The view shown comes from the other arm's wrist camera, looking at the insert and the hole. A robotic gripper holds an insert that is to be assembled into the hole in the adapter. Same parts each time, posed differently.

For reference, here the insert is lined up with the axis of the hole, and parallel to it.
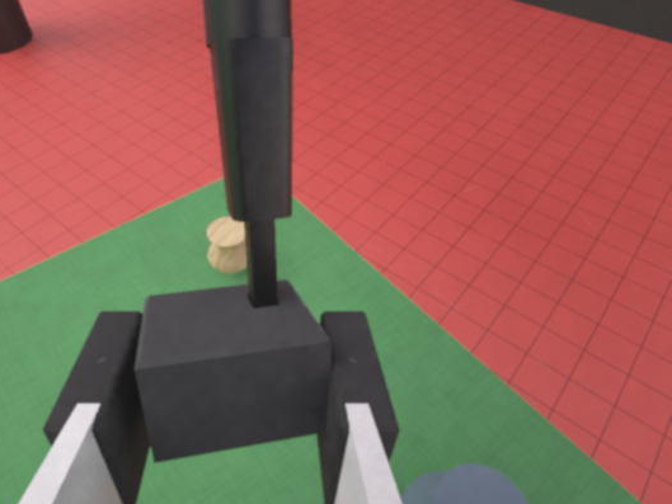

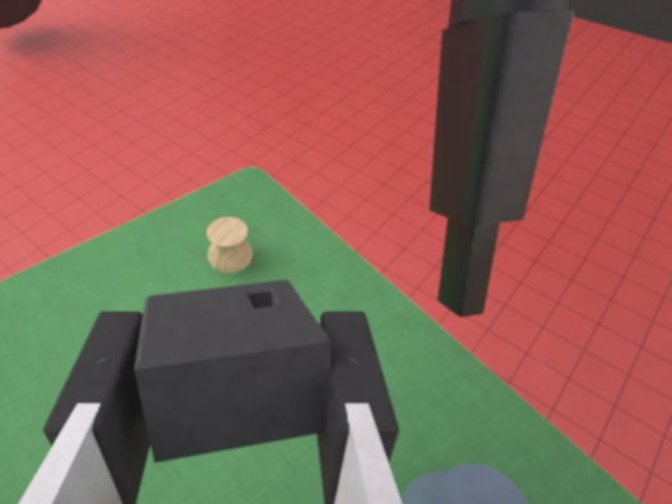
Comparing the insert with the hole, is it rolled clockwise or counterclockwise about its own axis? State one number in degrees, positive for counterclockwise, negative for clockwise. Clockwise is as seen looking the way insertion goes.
0
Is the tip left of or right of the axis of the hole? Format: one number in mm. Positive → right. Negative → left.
29.8
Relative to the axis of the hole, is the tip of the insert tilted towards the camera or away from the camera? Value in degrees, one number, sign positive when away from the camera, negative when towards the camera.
1
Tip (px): [459, 307]

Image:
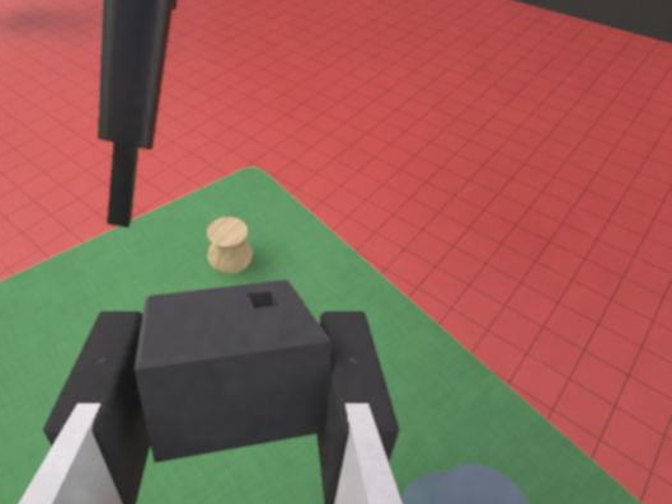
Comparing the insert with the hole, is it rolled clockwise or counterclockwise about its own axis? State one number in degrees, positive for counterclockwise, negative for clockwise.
0
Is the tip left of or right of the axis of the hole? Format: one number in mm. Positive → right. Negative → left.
-22.6
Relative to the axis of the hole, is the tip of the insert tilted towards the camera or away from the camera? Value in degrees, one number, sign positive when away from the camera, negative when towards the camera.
0
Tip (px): [119, 222]

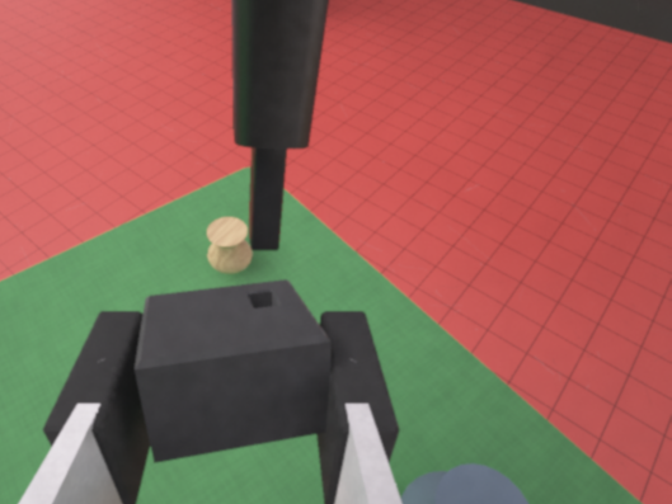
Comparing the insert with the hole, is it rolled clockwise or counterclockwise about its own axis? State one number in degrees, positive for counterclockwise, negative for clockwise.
-6
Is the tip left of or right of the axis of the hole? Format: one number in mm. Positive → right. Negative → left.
0.5
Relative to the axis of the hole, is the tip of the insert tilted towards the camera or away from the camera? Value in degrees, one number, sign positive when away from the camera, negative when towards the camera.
10
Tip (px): [263, 240]

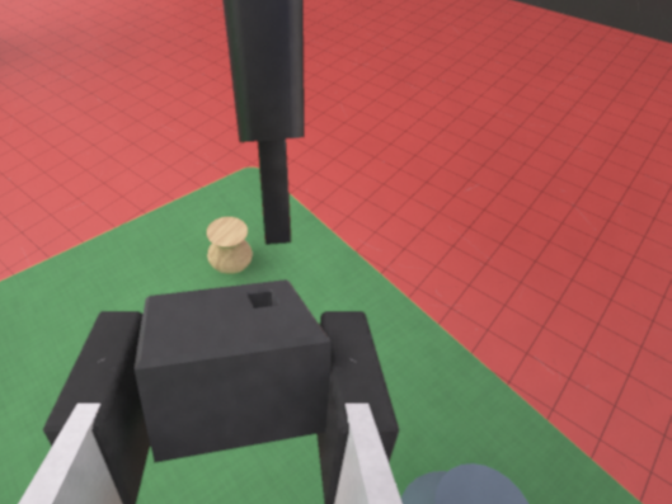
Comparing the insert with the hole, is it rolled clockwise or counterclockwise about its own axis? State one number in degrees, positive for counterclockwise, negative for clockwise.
-10
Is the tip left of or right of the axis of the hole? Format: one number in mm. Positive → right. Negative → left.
2.7
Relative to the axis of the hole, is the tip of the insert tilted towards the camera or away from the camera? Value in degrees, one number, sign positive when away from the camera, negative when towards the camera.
-2
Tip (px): [277, 239]

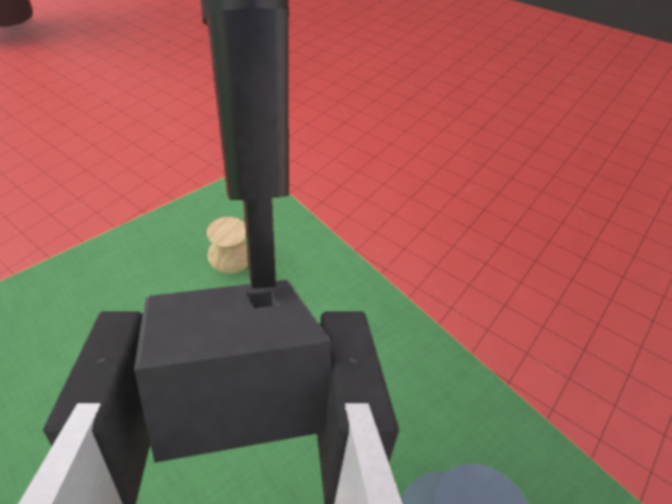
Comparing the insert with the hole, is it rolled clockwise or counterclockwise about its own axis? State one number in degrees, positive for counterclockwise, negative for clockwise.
-4
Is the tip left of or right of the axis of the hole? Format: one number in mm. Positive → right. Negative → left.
0.0
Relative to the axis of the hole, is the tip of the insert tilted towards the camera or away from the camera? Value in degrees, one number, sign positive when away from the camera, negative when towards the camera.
-1
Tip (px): [262, 281]

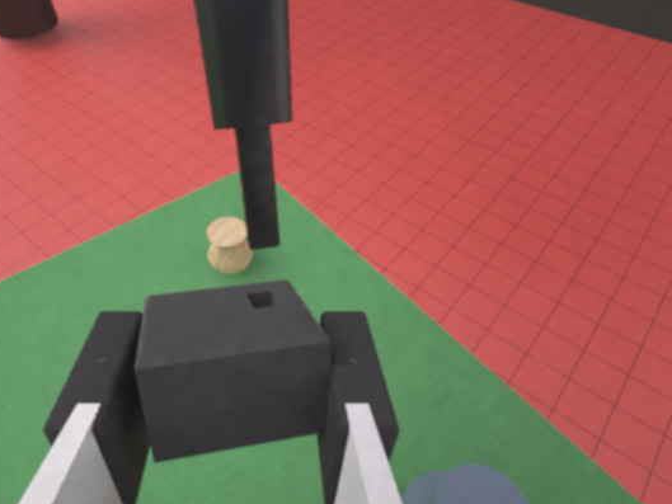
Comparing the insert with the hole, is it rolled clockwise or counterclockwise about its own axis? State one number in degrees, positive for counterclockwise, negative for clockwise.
-6
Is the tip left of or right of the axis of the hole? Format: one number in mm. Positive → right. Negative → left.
0.4
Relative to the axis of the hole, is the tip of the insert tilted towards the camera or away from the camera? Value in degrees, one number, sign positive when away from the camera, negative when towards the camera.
0
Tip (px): [262, 241]

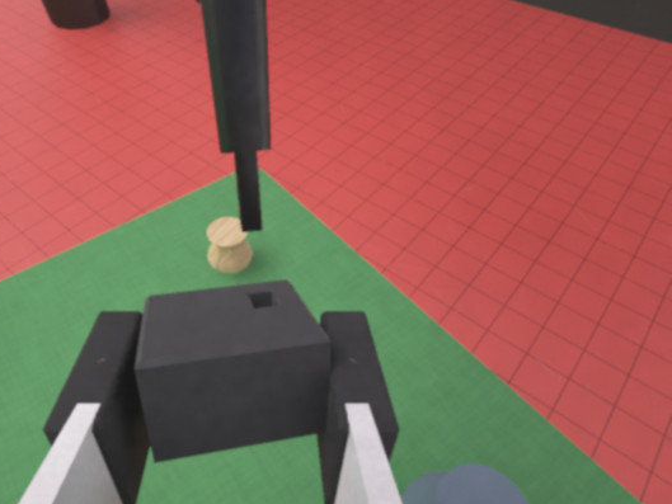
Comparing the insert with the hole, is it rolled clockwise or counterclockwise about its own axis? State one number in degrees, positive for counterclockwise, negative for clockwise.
-5
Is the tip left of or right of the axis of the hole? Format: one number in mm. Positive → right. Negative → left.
-1.3
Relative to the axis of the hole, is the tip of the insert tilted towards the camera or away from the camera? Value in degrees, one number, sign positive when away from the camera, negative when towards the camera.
1
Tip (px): [251, 227]
